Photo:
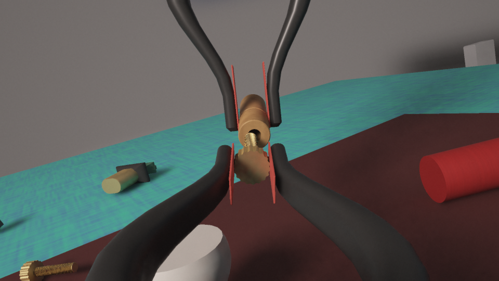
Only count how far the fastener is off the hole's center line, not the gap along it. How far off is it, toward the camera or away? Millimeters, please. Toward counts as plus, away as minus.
-1.3 mm
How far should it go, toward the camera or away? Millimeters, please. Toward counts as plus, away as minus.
+1.3 mm
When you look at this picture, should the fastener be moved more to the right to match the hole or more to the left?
right
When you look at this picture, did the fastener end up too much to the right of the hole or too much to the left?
left
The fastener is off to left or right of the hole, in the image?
Left
